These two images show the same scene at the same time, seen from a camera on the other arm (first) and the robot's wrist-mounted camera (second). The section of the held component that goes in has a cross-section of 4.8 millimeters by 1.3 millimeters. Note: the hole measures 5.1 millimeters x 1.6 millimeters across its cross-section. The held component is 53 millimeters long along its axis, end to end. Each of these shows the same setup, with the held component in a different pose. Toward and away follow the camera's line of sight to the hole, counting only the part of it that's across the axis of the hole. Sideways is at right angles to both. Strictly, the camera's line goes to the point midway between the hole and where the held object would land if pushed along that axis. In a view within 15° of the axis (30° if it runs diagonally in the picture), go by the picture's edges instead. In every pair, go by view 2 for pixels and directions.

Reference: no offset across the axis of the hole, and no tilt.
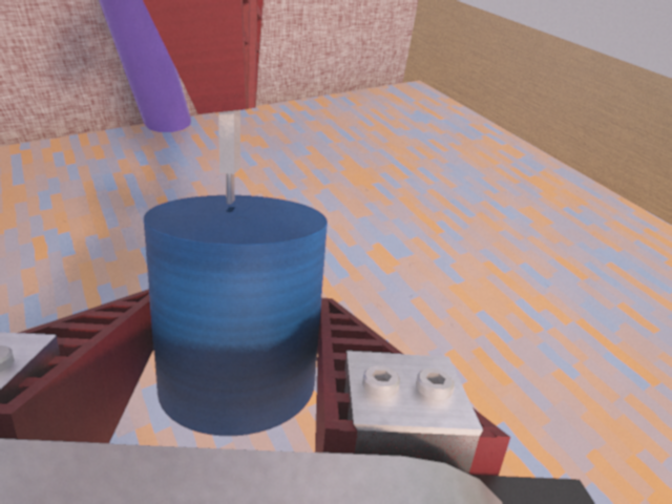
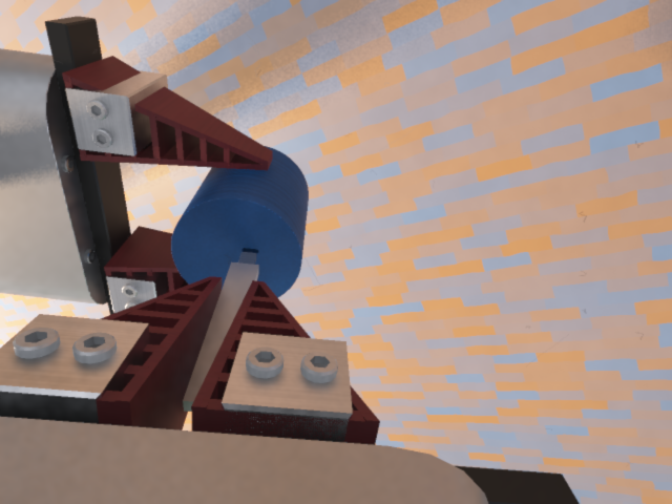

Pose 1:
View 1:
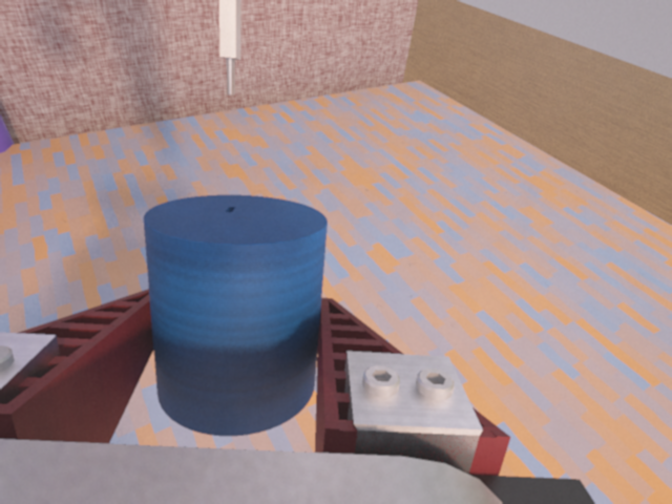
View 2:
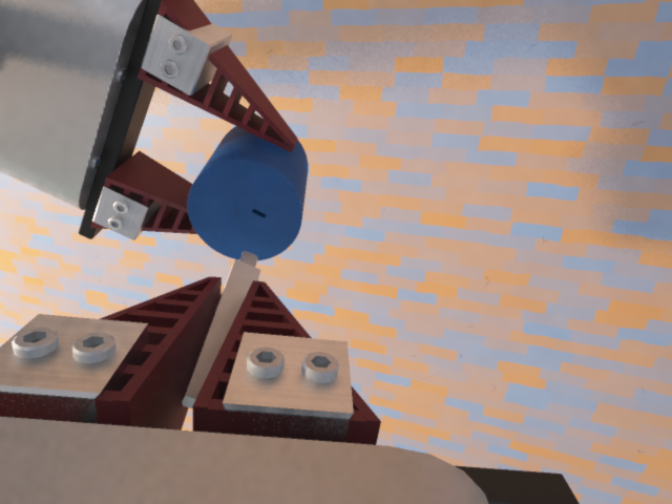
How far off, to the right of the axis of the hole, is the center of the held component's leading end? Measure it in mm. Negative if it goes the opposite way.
+1.2
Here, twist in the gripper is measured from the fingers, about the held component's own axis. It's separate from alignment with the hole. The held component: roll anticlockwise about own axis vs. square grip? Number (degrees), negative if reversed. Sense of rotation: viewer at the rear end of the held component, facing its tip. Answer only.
-21
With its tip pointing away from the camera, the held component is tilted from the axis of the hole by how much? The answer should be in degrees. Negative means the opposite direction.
0
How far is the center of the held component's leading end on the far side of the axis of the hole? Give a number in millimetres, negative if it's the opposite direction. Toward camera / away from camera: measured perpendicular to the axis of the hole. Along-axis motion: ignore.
+0.2
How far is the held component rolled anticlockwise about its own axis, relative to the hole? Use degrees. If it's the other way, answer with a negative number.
+3
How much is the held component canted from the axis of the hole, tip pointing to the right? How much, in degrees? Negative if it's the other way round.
+1
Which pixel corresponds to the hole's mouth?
(259,213)
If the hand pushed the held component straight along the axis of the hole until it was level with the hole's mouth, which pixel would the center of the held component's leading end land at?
(262,215)

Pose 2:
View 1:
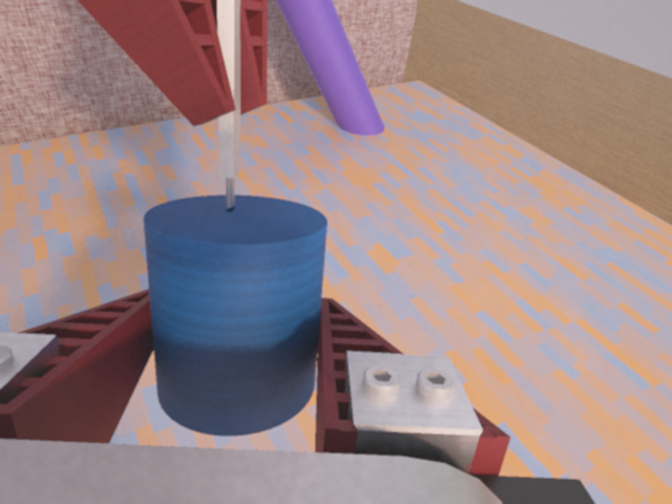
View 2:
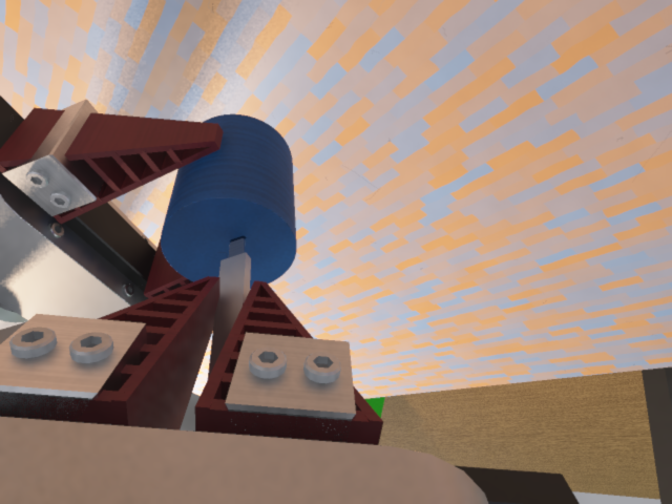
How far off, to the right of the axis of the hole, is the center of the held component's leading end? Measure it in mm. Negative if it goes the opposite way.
0.0
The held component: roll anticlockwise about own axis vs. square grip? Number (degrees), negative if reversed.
+26
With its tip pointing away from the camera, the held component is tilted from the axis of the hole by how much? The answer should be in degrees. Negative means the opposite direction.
0
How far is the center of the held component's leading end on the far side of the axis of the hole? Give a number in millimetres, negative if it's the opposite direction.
0.0
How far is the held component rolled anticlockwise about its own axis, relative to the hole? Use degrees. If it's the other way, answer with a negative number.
0
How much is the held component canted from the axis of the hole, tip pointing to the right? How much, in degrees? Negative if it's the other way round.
0
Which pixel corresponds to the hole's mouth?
(237,239)
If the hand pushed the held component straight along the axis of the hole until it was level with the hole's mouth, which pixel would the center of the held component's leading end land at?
(237,239)

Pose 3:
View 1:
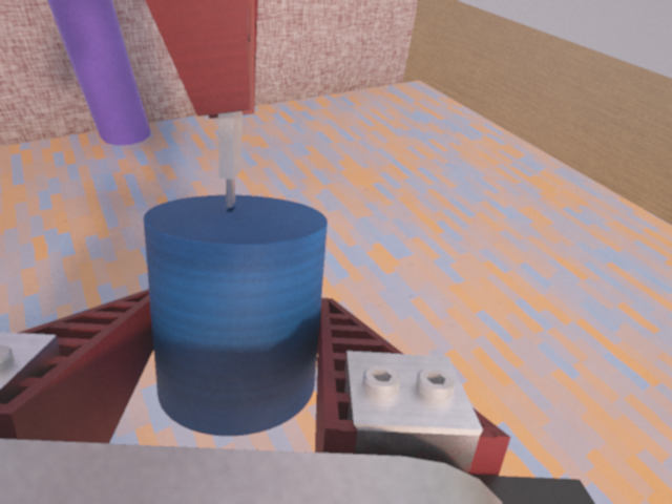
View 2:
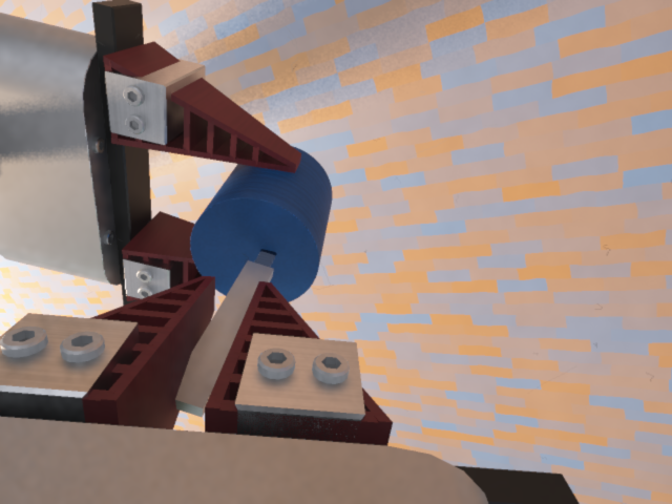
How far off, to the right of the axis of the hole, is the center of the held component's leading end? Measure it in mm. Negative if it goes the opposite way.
+0.1
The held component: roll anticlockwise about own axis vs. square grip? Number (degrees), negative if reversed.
-7
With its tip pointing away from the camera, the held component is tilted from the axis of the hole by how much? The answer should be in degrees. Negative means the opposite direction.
-2
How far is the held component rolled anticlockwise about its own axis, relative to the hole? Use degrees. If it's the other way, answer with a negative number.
-3
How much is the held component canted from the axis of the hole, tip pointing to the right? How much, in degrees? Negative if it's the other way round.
+5
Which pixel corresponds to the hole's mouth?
(268,252)
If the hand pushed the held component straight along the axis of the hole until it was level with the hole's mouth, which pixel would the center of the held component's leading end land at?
(268,252)

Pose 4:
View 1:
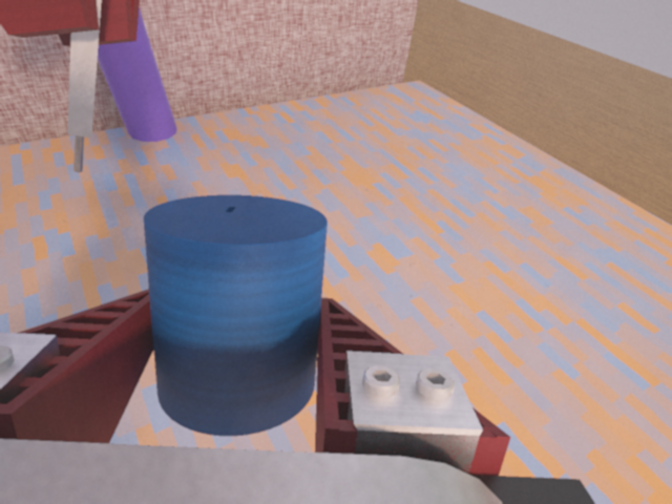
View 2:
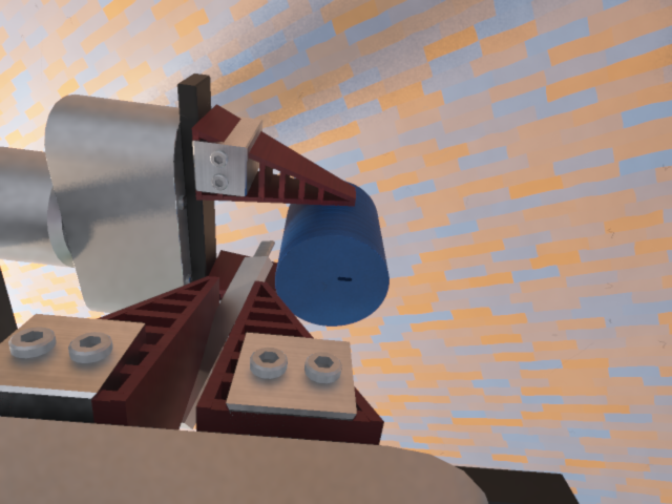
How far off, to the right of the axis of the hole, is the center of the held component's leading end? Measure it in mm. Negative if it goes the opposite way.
-24.6
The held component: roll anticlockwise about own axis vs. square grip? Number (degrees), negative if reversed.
+27
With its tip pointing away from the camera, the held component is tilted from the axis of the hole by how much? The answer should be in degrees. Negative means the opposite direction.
-17
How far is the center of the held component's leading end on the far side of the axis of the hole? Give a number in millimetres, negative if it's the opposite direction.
-20.2
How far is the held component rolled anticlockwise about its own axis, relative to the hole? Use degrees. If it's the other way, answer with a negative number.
+25
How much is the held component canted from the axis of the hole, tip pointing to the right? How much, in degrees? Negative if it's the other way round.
+14
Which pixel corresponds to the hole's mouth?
(344,279)
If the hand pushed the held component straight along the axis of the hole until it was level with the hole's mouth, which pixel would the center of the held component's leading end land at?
(273,221)

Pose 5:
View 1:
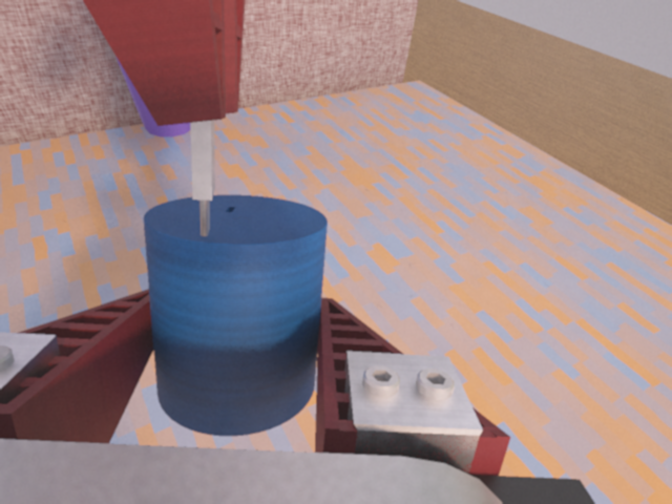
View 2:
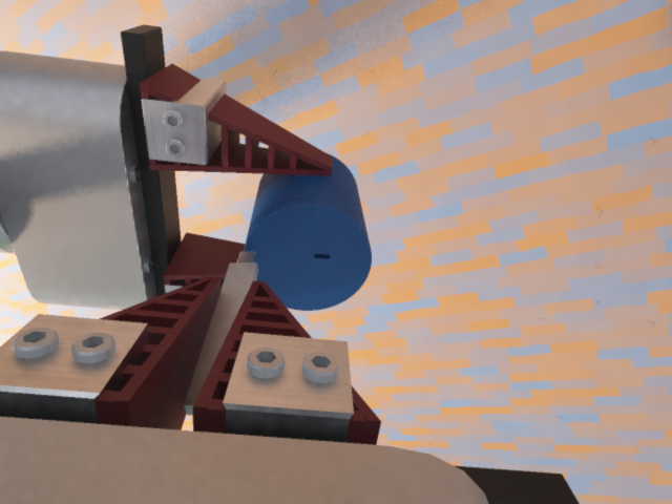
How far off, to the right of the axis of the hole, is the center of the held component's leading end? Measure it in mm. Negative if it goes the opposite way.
-22.0
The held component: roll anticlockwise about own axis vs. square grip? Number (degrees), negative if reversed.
+9
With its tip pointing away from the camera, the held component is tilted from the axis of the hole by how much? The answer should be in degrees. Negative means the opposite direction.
-1
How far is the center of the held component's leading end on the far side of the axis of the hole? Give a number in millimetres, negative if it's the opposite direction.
0.0
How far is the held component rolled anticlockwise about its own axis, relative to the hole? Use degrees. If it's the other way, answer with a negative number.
+9
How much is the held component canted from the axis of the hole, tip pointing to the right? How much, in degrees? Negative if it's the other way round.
+2
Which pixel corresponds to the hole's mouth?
(321,256)
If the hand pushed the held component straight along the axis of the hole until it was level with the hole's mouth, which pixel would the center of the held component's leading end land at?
(248,250)
